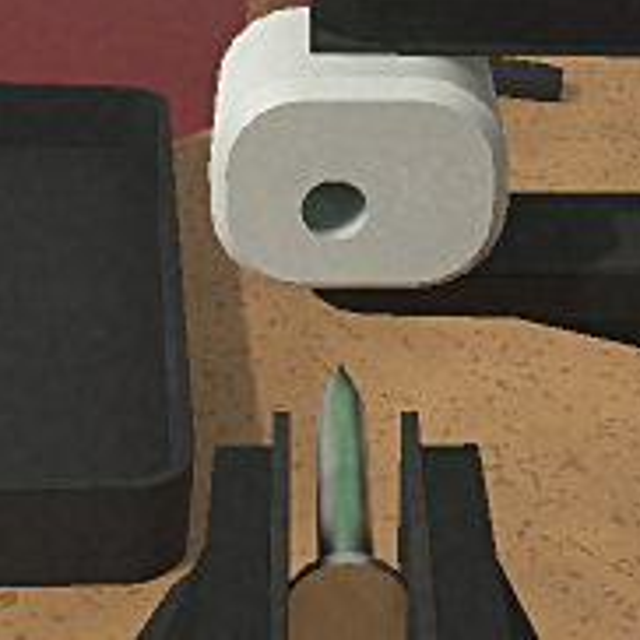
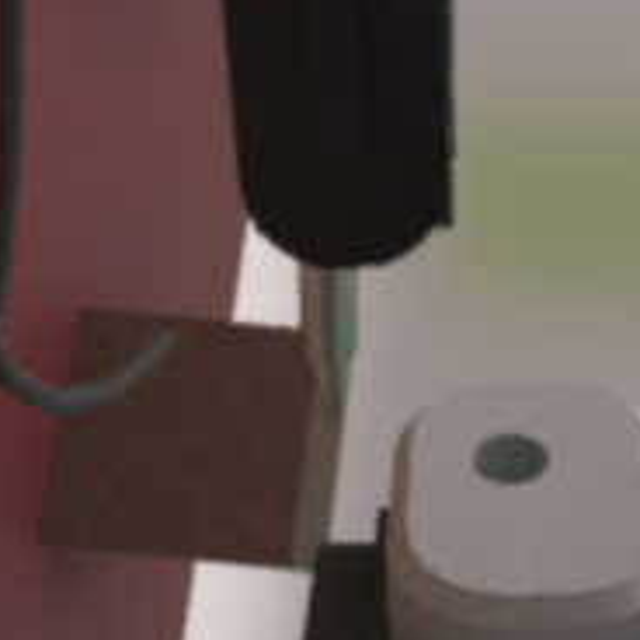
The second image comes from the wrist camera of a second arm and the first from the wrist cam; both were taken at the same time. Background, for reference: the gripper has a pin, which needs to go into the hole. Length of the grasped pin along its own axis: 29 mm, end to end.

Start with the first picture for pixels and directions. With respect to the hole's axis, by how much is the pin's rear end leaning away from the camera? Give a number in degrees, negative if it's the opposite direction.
0
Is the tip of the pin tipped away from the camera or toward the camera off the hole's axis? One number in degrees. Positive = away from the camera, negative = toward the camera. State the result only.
0
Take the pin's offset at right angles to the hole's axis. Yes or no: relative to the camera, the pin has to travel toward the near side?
Yes
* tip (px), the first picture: (339, 366)
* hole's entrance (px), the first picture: (334, 210)
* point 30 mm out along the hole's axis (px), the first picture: (342, 437)
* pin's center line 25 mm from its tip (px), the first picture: (346, 578)
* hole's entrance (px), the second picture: (510, 458)
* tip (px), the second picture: (332, 416)
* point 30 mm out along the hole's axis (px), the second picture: (510, 76)
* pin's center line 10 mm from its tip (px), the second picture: (328, 292)
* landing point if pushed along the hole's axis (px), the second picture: (334, 465)
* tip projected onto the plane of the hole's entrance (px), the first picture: (338, 337)
